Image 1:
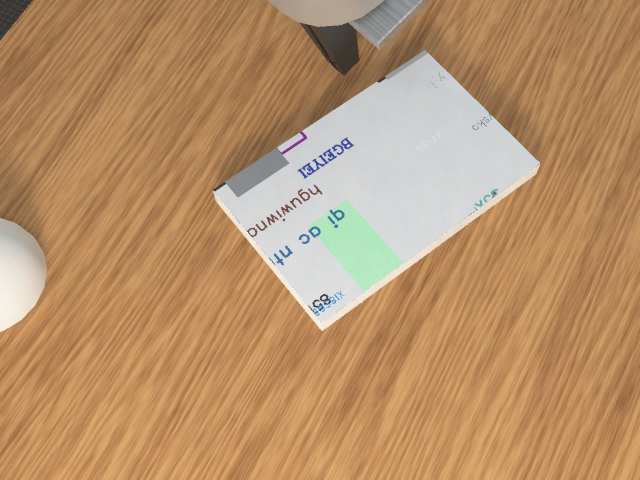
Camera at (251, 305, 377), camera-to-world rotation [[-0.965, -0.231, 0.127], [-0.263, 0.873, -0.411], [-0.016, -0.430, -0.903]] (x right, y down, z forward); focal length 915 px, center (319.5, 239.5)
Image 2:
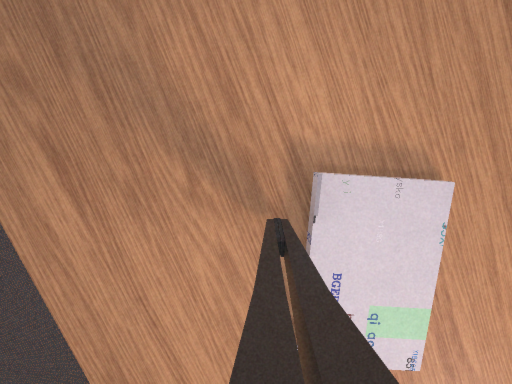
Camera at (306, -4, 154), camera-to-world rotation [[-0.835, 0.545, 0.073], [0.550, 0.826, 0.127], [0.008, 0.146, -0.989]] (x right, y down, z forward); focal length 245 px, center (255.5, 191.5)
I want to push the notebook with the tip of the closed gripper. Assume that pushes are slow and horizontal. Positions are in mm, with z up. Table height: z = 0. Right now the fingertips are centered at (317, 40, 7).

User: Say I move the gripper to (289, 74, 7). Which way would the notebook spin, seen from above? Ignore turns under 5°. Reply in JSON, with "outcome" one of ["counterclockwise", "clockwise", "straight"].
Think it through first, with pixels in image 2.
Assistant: The push goes from (276, 224) to (344, 245).
In image 2, it goes mostly right.
The center of mass is at (368, 274).
The push's line passes above the center of mass.
Pushing right, above the center of mass, turns it clockwise.
Answer: {"outcome": "clockwise"}
